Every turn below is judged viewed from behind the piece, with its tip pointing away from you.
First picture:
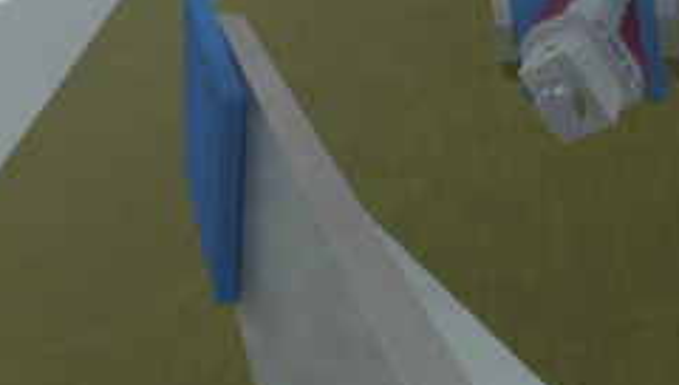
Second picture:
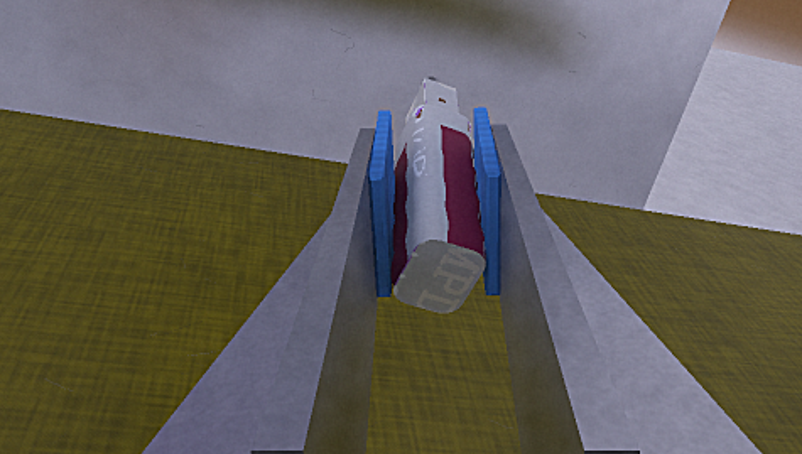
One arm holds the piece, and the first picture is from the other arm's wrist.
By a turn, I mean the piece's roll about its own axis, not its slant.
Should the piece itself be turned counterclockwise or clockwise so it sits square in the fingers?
Counterclockwise

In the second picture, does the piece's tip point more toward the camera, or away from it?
Away
